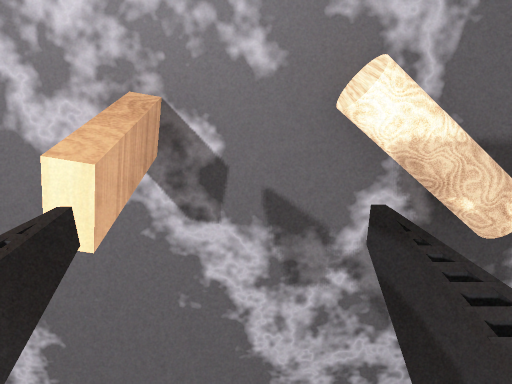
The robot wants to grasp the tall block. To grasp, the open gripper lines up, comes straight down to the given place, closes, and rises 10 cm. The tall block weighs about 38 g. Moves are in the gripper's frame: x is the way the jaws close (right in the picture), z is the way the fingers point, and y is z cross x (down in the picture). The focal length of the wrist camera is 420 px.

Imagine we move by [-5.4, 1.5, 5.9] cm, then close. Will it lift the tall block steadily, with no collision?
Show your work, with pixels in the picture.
Open fingertips: [5, 186] and [190, 185]
Their height above the table: 8.1 cm
Way in: clear.
The fingers overlap it by 2.2 cm from their tips.
Width at the pads: 2.0 cm
Once gripped, the pads press on it head-on.
Weight: about 38 g
Center of mass: [115, 156], 0.1 cm horizontally from the middle of where it's gripped
The pads can hold that.
Answer: Yes.

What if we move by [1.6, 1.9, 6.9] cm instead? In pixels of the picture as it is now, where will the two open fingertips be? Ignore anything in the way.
[187, 183] and [363, 182]

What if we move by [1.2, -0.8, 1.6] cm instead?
[135, 171] and [400, 169]

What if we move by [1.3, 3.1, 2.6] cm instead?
[163, 267] and [380, 266]

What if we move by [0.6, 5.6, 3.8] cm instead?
[156, 304] and [345, 303]

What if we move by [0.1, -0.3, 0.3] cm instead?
[83, 210] and [371, 208]

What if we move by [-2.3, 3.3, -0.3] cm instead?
[10, 338] and [273, 337]

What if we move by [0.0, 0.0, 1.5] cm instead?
[96, 200] and [356, 198]
